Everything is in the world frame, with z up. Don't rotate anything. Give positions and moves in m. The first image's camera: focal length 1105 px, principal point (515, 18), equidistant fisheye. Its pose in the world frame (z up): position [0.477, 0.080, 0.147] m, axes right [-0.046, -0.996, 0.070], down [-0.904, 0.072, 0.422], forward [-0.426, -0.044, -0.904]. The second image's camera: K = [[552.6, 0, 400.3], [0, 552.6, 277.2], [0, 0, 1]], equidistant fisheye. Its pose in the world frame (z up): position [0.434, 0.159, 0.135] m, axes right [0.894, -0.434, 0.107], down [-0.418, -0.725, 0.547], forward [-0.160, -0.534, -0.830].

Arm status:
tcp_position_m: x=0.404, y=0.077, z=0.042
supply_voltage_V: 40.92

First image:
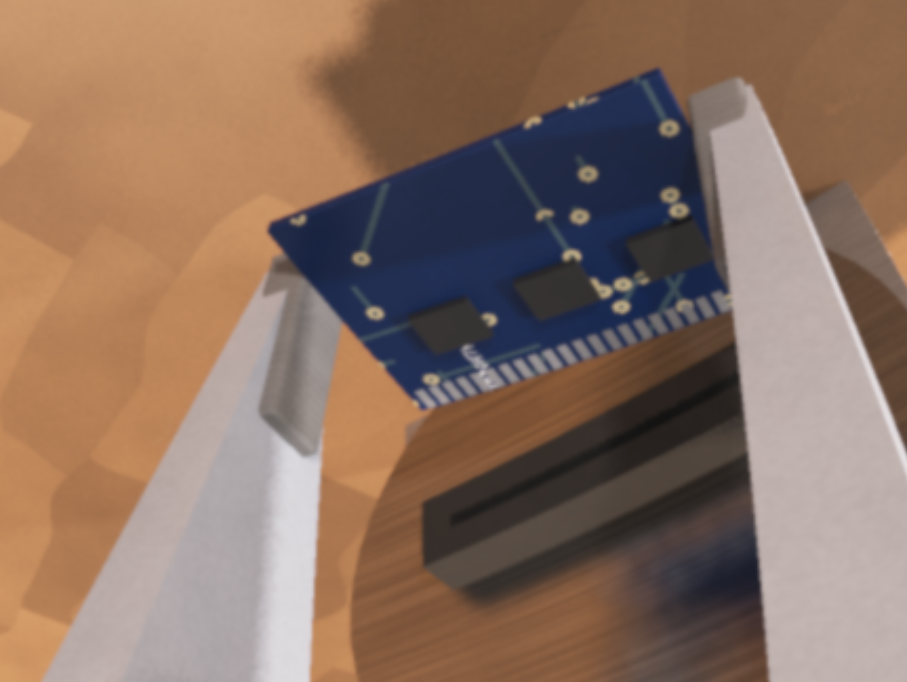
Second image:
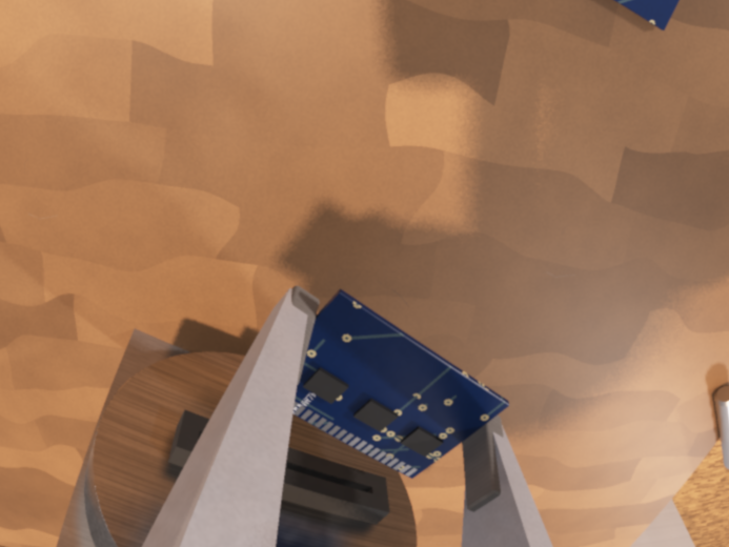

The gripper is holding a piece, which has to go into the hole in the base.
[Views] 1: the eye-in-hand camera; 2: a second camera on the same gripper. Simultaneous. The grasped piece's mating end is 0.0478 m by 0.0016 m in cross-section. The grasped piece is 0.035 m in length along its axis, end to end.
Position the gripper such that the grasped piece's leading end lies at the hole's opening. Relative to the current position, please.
x=-0.014, y=-0.001, z=0.003
